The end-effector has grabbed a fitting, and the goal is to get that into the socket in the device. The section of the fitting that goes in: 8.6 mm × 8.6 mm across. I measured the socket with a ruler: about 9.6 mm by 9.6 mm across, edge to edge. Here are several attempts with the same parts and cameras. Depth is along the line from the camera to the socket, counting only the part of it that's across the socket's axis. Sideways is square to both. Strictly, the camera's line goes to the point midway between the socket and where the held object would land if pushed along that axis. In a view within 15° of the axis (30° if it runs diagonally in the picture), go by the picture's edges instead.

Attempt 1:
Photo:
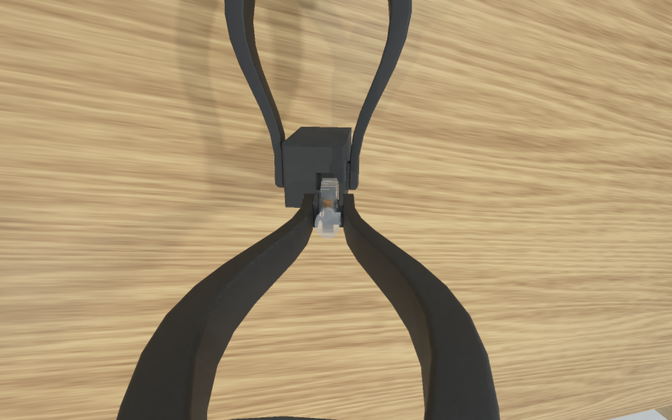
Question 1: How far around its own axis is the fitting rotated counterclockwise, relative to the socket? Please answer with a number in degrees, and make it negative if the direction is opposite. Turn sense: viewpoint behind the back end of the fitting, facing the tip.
1
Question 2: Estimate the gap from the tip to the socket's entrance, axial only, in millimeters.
8.6 mm

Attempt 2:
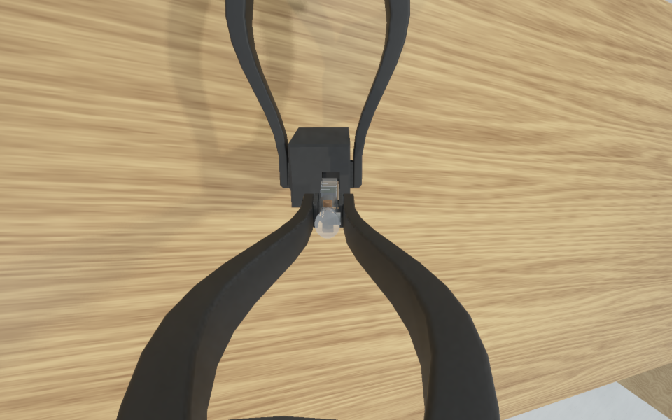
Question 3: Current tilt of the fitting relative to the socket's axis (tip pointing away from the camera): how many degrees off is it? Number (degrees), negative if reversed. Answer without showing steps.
0
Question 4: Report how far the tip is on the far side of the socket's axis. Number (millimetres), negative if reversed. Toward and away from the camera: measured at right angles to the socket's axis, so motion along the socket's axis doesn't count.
0.0
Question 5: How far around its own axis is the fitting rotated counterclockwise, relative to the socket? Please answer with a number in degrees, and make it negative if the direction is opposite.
0
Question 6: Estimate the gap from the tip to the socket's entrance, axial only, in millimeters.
13.6 mm

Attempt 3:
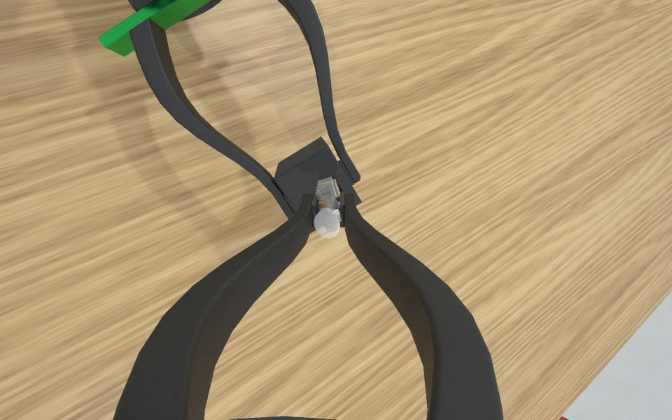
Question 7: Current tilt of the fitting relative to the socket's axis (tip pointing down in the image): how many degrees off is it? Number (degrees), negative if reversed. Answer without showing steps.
-6
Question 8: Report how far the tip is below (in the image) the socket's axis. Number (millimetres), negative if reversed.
-1.2
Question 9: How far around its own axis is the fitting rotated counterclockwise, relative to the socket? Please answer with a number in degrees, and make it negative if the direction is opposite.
-12
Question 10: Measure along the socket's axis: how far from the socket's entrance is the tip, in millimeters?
Hard to tell from nearly end-on: roughly 3 to 23 mm. A look from the side would help.

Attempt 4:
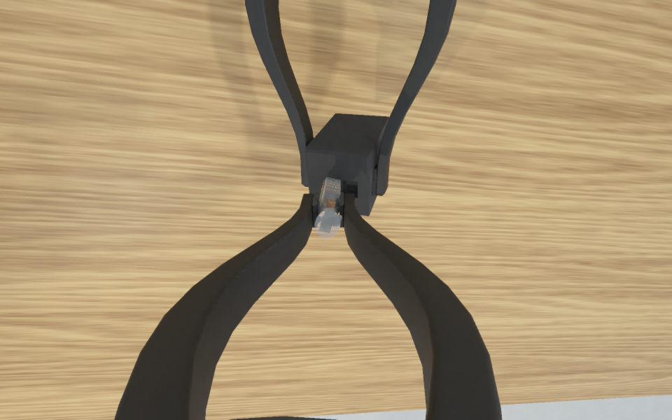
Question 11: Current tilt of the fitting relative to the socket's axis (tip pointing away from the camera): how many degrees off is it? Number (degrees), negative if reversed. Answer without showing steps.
18
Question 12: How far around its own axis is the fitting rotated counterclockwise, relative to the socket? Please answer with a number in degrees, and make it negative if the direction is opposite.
-14
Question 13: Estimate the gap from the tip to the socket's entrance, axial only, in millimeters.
2.9 mm

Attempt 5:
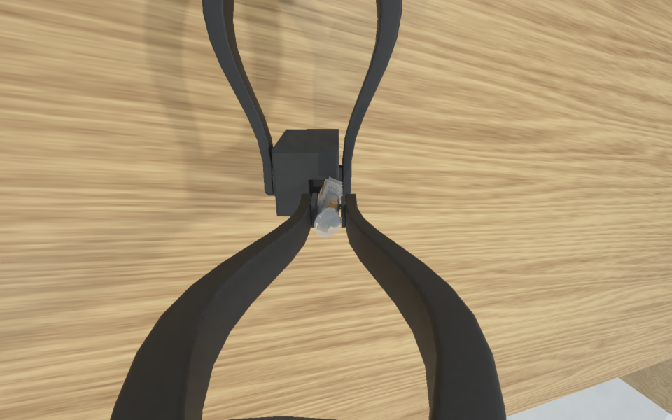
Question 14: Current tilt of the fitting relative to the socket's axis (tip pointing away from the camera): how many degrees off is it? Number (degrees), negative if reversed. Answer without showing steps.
2
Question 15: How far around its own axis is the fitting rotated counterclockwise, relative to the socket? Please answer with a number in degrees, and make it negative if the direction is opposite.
-24
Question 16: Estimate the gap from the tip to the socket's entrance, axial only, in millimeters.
0.7 mm

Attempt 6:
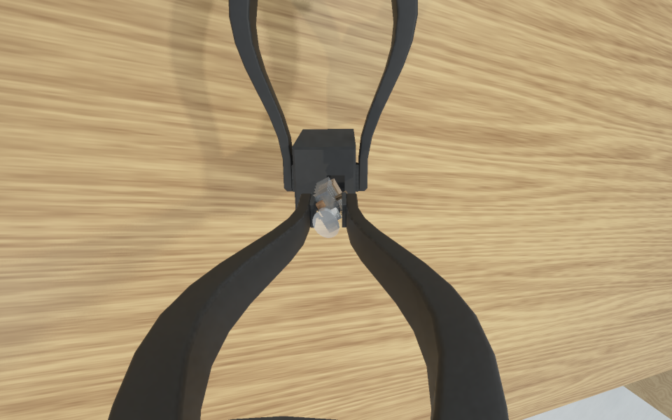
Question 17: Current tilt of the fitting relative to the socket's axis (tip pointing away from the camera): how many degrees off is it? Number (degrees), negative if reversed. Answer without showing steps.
0
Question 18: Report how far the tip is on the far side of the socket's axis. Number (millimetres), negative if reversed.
-0.2
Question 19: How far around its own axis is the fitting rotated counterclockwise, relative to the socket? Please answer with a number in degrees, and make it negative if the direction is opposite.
29
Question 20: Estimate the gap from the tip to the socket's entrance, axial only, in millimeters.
9.0 mm

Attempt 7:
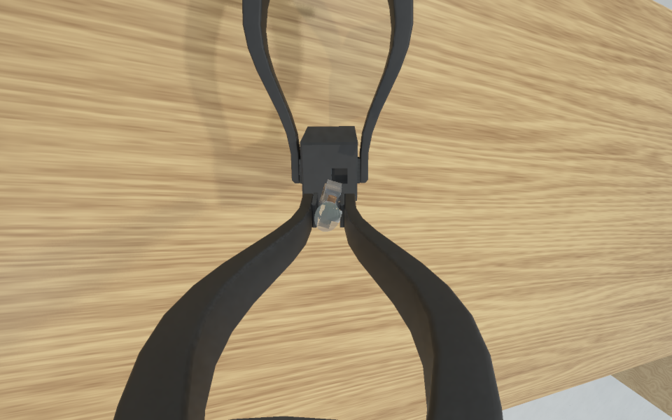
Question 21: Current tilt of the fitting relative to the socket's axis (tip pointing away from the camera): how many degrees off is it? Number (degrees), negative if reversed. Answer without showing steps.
8
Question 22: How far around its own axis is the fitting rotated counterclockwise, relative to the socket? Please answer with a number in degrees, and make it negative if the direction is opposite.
-17
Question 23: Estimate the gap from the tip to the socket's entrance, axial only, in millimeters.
29.3 mm

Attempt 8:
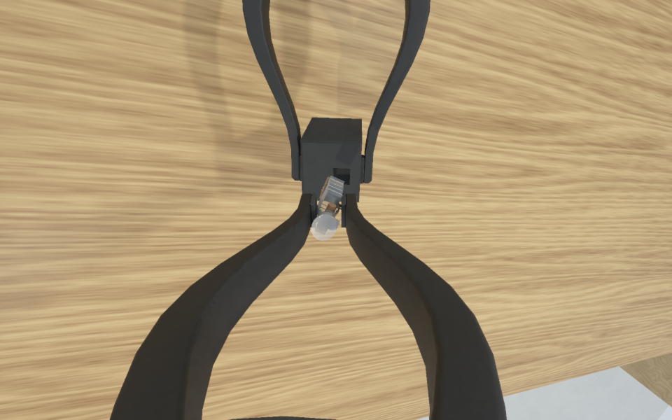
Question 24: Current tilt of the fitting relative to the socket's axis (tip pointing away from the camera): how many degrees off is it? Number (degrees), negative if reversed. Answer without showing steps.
1
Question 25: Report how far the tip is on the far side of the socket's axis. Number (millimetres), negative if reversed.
-1.1
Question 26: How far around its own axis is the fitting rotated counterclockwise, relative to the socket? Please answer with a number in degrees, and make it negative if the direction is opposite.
-23
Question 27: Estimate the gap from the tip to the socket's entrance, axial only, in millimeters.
18.4 mm
